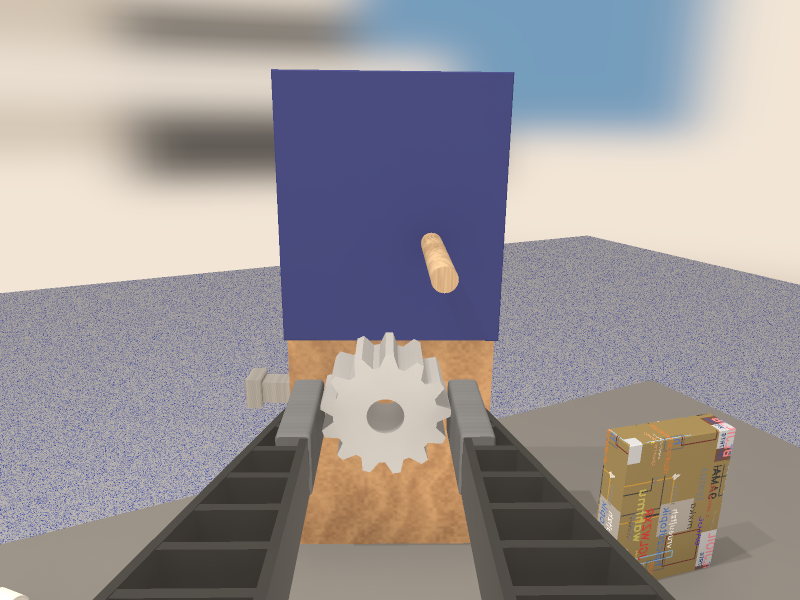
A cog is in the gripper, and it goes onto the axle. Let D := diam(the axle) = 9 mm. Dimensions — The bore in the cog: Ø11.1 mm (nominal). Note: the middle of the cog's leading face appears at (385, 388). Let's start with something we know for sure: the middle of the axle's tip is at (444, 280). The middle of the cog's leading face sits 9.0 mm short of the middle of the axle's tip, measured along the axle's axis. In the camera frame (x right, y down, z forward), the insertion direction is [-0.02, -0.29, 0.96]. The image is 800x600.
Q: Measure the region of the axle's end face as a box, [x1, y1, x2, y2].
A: [431, 266, 458, 293]
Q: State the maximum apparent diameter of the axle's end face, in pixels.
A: 28 px
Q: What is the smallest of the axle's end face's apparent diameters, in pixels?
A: 26 px
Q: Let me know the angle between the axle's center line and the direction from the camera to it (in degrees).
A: 16°
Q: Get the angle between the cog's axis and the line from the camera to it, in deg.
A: 25°
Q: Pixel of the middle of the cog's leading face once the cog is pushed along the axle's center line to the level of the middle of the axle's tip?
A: (385, 376)
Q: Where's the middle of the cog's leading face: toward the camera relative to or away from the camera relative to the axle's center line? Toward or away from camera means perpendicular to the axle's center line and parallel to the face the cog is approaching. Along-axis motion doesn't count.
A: away
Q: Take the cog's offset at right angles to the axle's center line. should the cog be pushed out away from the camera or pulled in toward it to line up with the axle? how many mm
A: pulled in toward the camera, 31.1 mm
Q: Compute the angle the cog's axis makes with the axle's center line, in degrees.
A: 0°
